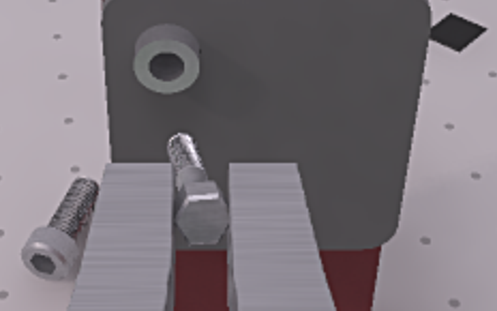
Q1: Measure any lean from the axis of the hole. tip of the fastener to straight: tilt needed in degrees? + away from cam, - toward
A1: -19°

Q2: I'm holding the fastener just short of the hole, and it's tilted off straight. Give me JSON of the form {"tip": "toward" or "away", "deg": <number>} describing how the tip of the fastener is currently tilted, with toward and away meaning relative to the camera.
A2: {"tip": "away", "deg": 19}

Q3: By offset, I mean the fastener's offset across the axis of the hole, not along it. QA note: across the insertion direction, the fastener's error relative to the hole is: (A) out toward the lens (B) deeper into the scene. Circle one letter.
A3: B

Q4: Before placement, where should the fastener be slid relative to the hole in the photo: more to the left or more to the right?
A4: It should be slid more to the left.

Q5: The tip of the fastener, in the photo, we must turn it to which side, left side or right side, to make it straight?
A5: right

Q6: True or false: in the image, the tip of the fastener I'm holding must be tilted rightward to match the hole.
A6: True

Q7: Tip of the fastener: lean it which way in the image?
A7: Right
